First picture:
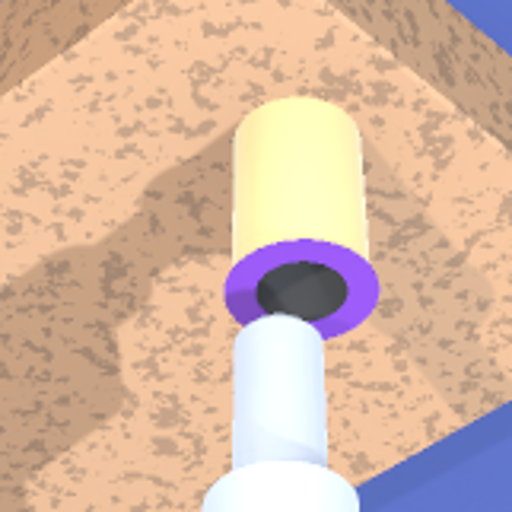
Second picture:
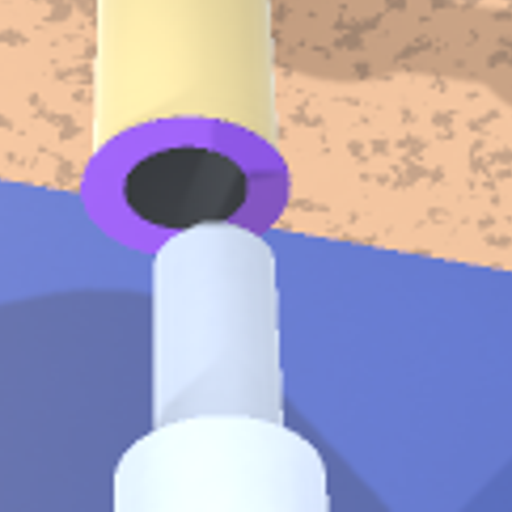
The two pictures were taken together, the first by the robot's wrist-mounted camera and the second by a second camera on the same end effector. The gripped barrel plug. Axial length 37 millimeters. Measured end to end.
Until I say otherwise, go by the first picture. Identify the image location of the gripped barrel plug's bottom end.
(278, 333)

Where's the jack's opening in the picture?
(301, 291)

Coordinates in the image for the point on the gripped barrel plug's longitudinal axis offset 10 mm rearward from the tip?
(280, 491)

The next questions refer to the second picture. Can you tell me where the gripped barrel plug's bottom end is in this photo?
(214, 249)

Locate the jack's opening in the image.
(186, 188)

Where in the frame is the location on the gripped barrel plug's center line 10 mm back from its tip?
(219, 457)

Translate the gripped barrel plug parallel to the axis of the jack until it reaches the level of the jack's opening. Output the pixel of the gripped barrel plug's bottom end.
(213, 201)

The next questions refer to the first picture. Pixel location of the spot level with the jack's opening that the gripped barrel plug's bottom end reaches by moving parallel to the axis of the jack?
(277, 298)

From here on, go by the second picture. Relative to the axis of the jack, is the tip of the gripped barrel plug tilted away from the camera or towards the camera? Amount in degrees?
0 deg

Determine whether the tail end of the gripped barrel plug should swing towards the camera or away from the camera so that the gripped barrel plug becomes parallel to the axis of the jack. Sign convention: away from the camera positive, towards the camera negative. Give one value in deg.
0

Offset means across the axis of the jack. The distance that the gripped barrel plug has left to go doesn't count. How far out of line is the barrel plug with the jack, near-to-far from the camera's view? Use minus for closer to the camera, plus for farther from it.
+1.0 mm

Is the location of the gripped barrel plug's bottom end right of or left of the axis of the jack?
right
